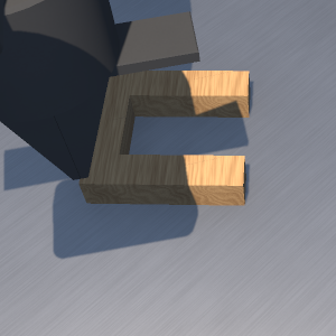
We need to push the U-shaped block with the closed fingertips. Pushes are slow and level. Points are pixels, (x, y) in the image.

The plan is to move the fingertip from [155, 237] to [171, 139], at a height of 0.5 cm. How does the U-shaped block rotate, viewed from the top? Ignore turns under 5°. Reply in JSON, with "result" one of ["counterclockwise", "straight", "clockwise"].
{"result": "counterclockwise"}
